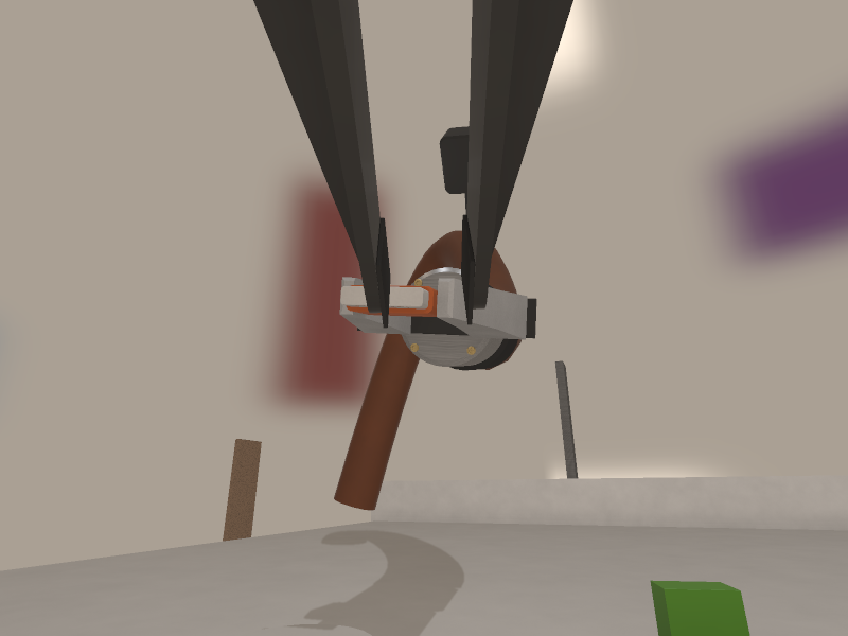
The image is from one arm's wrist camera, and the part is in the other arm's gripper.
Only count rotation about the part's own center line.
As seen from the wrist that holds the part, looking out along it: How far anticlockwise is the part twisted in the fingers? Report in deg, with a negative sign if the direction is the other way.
0
